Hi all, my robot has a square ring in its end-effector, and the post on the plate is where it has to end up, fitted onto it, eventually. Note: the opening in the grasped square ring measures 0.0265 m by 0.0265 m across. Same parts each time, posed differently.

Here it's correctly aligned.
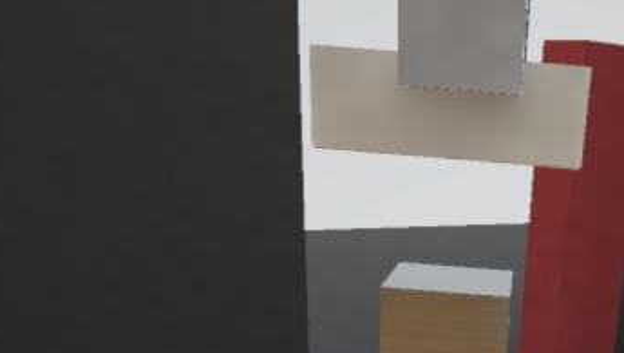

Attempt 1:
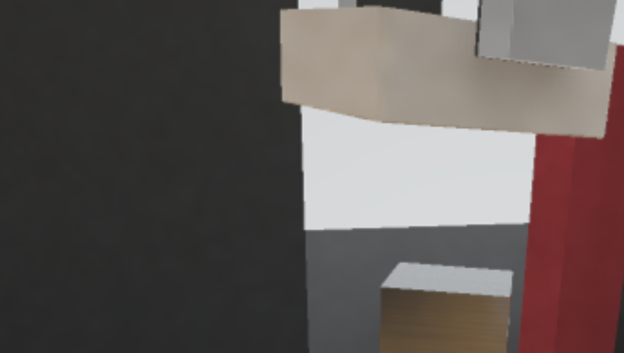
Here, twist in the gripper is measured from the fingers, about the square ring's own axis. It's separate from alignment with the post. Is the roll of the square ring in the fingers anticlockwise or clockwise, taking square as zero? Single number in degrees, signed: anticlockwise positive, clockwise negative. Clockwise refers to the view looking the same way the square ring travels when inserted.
0.0

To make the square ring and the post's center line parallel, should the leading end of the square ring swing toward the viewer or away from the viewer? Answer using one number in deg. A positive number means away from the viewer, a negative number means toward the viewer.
-0.8

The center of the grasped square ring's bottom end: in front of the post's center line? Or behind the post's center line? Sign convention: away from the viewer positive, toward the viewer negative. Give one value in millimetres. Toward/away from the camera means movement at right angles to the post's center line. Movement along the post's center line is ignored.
-1.5
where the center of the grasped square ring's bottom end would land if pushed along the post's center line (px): x=433, y=279

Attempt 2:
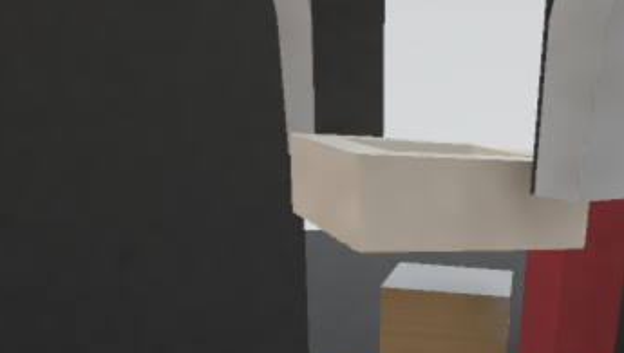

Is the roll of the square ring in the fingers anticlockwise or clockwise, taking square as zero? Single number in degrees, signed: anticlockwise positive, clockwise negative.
-23.2

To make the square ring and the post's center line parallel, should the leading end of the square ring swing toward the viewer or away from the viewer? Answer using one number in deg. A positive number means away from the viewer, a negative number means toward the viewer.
0.0

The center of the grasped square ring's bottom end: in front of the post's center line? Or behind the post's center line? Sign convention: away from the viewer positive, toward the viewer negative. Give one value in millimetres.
+1.0
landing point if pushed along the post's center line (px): x=430, y=276
